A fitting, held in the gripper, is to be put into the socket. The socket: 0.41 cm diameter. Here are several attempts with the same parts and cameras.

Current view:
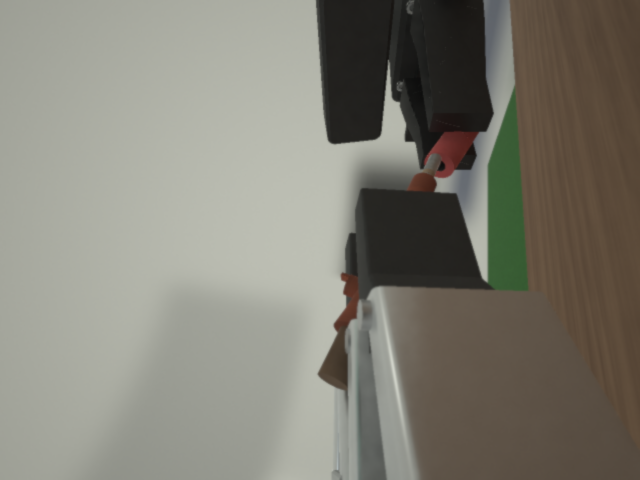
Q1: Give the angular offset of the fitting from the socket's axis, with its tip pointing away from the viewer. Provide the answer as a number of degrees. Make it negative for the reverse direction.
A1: 4.3
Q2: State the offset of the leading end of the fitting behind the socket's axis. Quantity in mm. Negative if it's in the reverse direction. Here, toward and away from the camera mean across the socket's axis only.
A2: -4.1

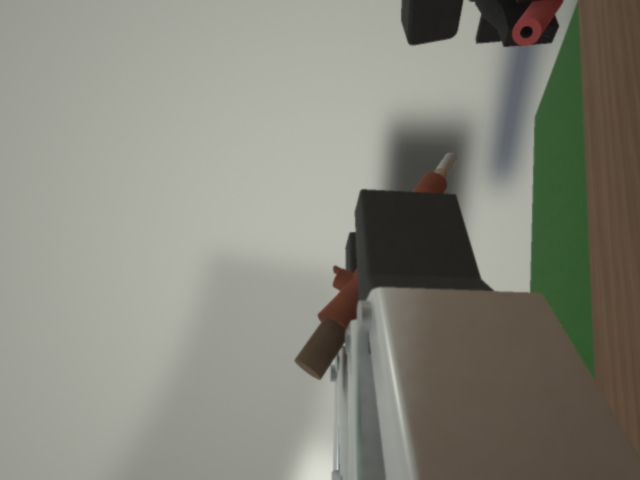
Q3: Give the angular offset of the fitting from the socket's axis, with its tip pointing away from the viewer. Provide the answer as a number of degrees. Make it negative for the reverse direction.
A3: 7.9
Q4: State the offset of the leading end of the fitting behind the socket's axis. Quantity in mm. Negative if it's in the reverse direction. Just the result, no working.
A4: -1.2
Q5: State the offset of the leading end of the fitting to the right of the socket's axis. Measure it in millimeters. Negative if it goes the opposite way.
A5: 3.8

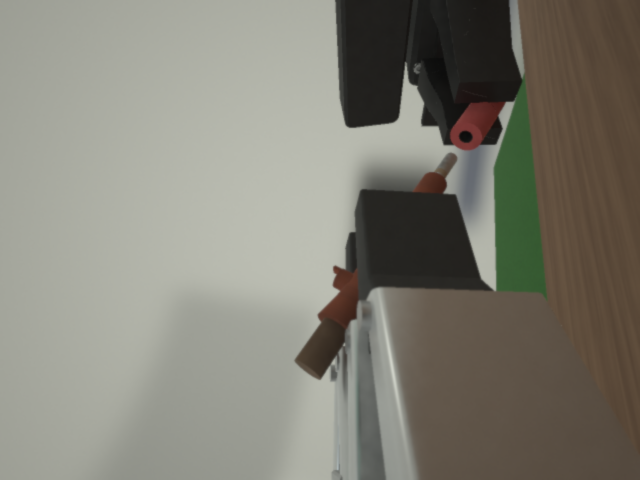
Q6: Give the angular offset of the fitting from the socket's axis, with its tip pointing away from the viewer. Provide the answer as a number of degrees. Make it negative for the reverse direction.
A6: 0.0
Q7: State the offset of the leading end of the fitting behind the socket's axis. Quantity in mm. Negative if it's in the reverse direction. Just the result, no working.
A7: 0.0
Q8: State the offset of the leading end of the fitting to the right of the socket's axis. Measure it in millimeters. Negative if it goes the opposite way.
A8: 0.0

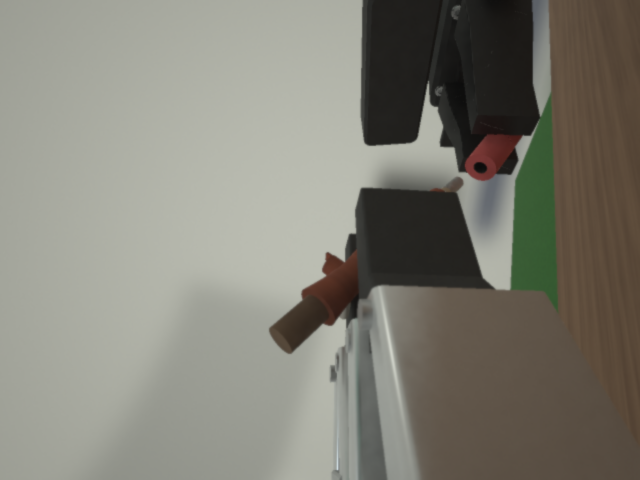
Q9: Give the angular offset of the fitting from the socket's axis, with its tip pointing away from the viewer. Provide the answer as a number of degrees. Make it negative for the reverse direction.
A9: 7.9
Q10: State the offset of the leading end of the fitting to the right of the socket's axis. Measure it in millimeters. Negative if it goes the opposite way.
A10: -2.7

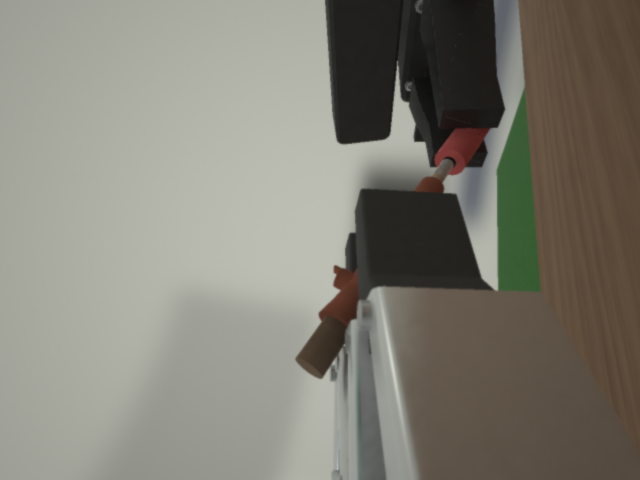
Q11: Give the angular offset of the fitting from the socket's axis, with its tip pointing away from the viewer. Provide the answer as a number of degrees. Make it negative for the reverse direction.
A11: 3.5
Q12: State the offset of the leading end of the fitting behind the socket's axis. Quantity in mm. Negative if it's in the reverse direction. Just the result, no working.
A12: -3.0

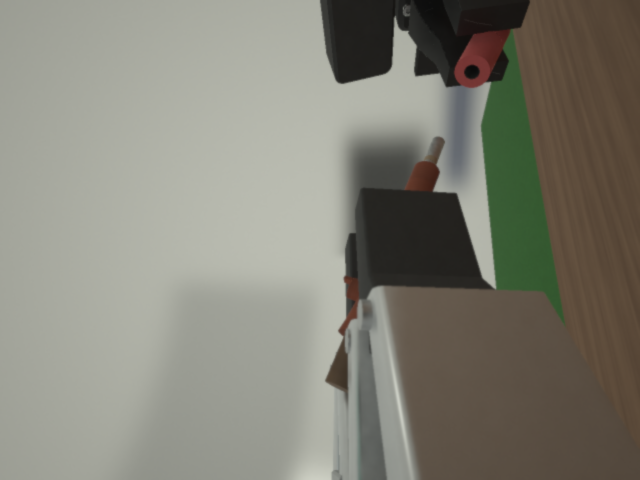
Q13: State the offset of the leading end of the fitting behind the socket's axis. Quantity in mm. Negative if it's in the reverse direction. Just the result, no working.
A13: 10.5

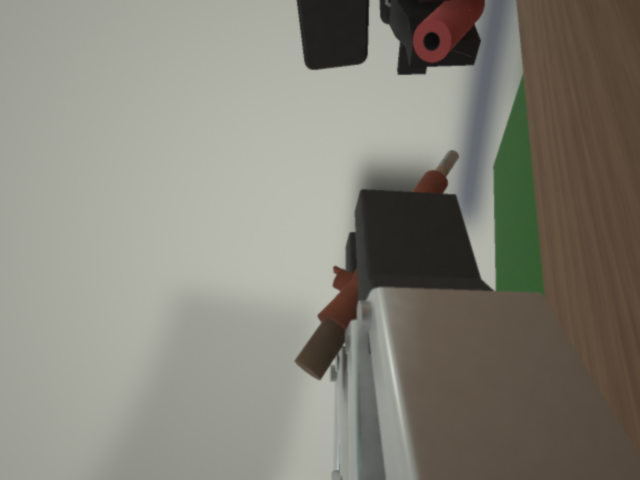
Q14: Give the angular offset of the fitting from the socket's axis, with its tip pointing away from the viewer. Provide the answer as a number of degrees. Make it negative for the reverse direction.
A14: -1.3
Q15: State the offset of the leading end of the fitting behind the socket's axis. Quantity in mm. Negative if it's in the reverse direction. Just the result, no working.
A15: 20.2
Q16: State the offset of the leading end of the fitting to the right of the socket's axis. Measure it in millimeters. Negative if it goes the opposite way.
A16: 24.1

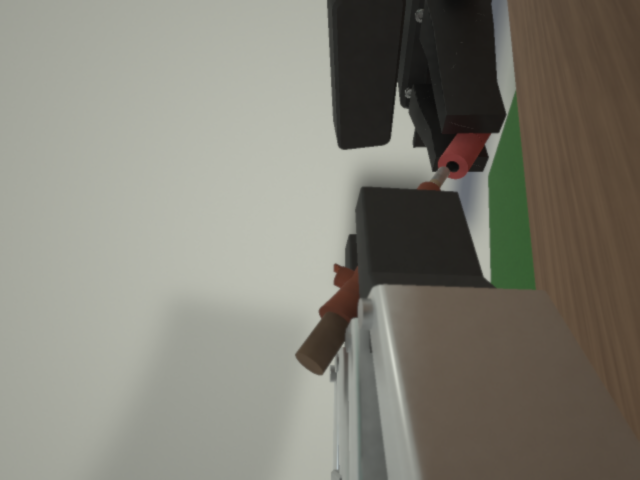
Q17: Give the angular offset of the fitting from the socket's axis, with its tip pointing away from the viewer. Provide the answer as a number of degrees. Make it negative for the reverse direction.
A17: 6.1
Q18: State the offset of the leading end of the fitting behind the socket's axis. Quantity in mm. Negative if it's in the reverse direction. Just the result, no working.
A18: -1.7
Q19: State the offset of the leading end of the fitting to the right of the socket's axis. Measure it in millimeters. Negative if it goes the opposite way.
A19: -1.4
